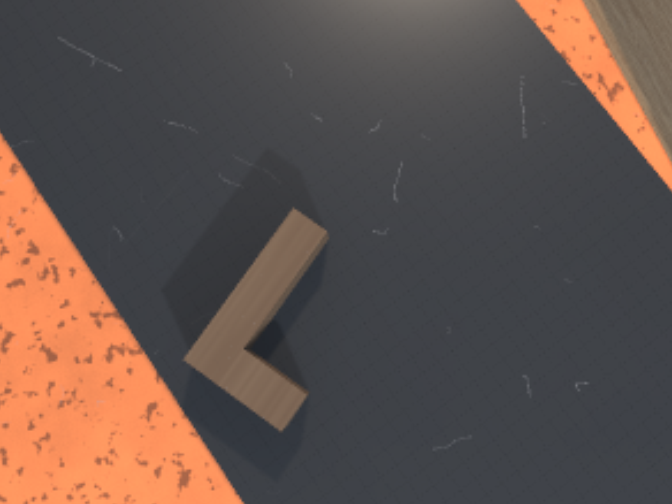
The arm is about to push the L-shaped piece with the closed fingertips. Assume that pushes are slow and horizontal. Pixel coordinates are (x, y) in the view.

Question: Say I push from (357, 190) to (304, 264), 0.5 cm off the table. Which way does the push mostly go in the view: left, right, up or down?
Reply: down

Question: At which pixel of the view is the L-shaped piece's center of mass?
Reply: (260, 323)

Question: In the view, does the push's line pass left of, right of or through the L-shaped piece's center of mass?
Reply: Through it

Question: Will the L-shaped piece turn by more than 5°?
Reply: No.
